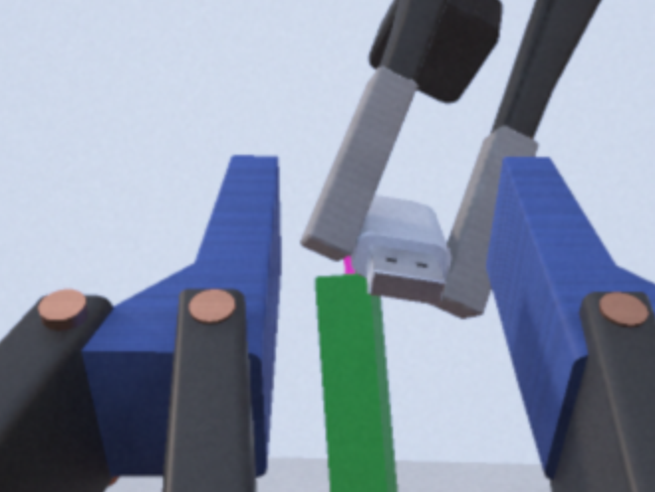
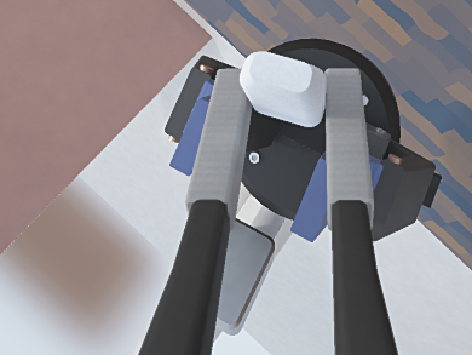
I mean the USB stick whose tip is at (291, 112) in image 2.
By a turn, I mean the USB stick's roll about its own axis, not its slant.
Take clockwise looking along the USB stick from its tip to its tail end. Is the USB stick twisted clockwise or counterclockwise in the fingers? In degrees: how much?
counterclockwise, 16°
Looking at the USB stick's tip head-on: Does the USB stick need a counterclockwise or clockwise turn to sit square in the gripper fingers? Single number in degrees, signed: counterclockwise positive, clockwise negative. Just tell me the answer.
-16
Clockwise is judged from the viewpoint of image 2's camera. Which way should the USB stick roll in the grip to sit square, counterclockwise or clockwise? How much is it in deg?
counterclockwise, 16°
